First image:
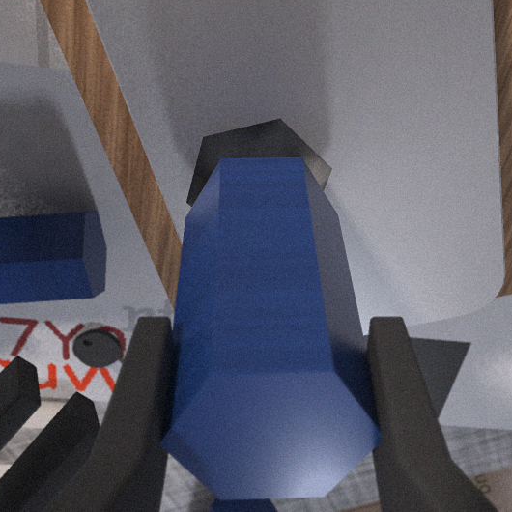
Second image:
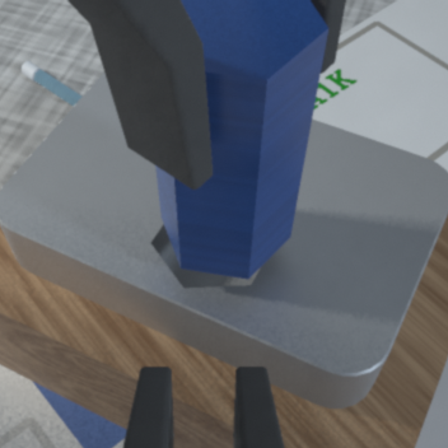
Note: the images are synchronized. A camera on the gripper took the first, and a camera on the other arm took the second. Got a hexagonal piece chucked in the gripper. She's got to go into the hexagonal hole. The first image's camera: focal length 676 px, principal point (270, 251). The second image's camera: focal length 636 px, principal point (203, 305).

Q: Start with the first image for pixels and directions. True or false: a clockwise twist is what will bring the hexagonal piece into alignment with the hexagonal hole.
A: False
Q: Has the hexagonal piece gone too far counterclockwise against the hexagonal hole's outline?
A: No
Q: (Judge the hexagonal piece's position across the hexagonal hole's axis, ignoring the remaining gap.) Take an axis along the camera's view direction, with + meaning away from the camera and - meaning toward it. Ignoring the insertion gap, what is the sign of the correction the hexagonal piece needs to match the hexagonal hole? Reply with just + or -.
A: -
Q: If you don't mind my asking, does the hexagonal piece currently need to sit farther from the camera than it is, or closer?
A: closer
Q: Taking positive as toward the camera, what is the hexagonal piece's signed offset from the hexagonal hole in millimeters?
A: -3.4 mm
